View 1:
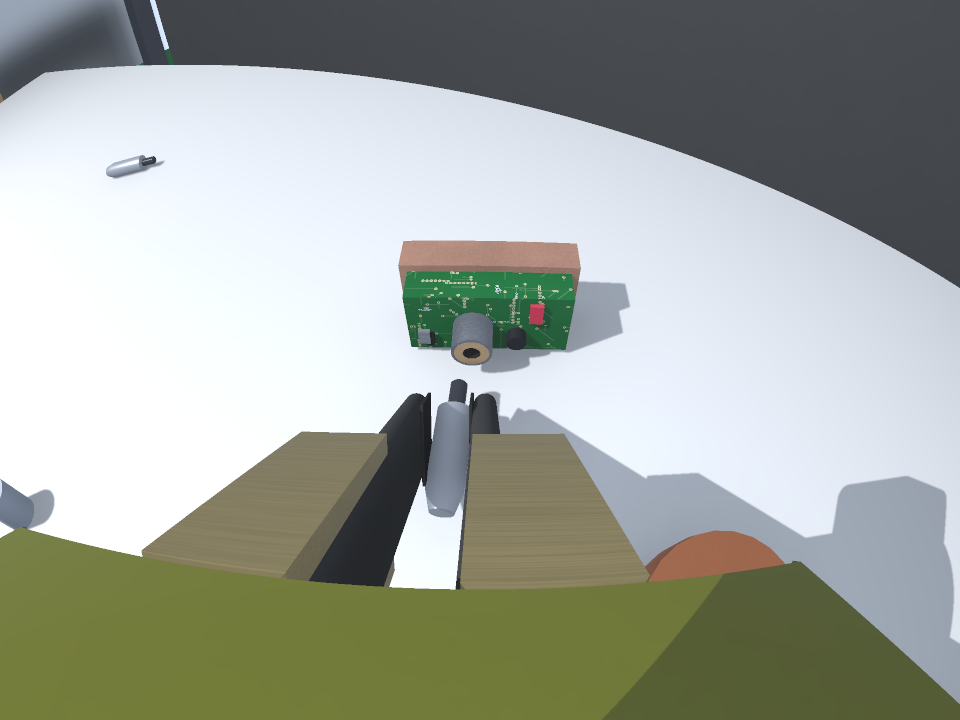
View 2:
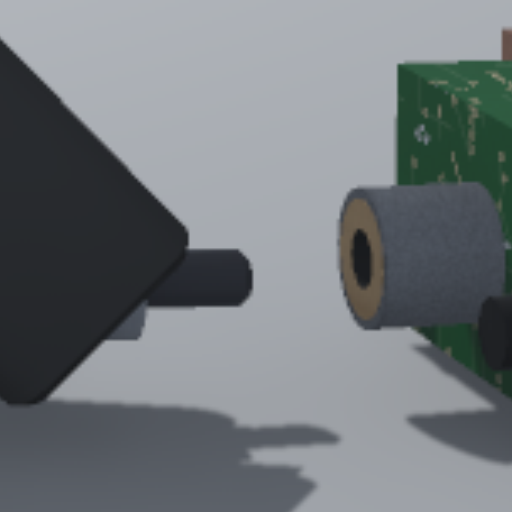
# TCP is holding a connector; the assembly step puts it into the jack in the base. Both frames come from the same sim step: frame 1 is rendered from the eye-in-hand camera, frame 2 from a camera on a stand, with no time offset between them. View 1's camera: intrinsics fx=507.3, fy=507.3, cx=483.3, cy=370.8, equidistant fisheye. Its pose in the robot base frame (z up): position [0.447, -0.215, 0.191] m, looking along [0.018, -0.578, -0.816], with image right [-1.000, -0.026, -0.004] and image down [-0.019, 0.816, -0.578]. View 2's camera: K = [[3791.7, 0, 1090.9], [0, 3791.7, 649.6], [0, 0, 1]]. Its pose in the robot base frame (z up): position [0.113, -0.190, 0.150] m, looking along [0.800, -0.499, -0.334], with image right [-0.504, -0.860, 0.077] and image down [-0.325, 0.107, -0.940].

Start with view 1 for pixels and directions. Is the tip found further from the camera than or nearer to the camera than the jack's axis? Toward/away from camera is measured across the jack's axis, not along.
Further
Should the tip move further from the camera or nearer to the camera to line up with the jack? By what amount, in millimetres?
Nearer, 2.3 mm
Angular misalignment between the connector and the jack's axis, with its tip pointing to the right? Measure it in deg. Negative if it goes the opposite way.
+4
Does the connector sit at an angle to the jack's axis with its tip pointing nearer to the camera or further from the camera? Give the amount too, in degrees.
Further, 1°
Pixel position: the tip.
(459, 382)
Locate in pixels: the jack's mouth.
(471, 353)
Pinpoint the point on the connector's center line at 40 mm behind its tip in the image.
(443, 497)
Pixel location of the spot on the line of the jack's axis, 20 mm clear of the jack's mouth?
(469, 404)
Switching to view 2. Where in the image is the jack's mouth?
(362, 259)
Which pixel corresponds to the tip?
(247, 277)
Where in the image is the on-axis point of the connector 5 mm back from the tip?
(195, 278)
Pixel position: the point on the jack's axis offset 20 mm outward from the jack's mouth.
(159, 270)
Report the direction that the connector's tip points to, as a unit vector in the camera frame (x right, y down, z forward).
[0.89, -0.07, 0.45]
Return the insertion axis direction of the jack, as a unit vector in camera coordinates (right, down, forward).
[0.86, -0.11, 0.50]
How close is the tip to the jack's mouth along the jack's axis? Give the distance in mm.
10.3 mm
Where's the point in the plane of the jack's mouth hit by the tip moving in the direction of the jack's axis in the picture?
(349, 271)
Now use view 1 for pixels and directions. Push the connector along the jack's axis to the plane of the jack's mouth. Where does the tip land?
(461, 357)
